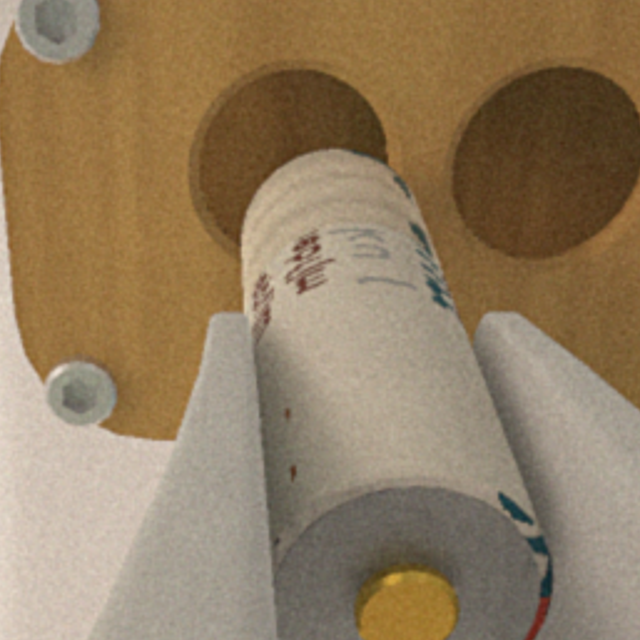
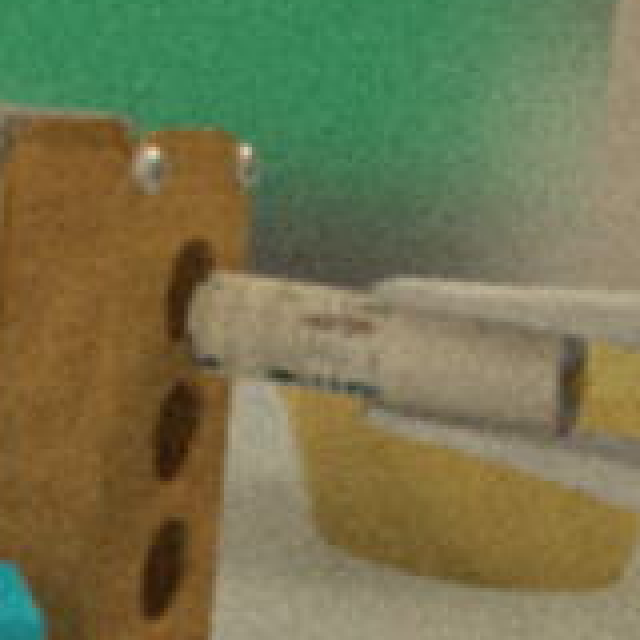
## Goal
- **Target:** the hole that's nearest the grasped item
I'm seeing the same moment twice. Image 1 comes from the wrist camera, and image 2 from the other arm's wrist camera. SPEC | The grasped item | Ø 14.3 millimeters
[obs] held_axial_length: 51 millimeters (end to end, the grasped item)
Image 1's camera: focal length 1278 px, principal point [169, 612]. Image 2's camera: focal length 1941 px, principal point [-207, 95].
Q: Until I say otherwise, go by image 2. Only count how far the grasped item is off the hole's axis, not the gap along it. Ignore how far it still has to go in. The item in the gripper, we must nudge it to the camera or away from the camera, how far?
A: Away from the camera, 3.5 mm.
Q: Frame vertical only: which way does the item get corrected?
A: Toward the top
